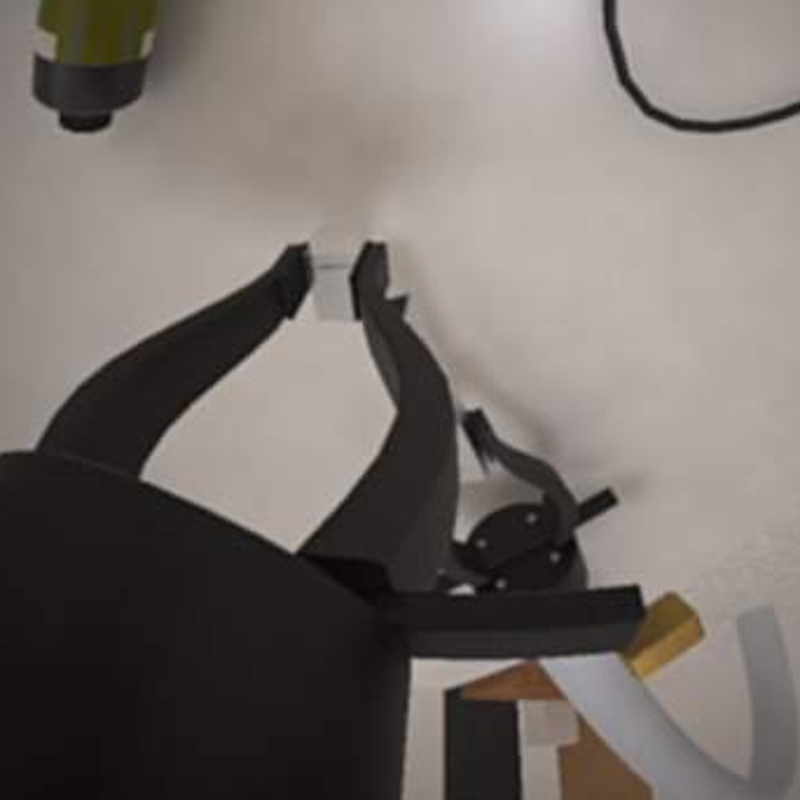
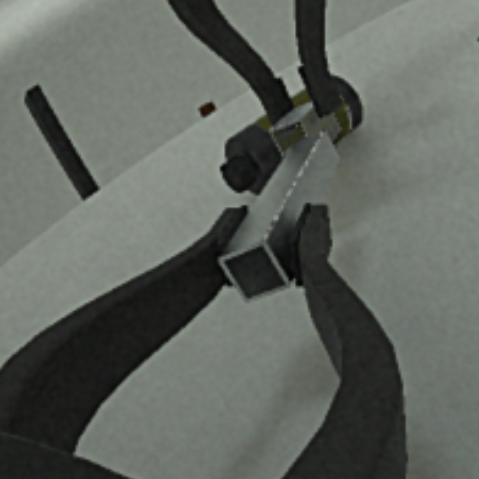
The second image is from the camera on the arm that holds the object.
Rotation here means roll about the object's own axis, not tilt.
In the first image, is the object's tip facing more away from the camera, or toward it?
toward
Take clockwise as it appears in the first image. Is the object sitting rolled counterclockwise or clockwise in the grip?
clockwise
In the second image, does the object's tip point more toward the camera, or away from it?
away
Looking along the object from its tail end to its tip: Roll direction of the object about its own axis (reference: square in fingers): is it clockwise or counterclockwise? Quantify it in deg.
counterclockwise, 21°
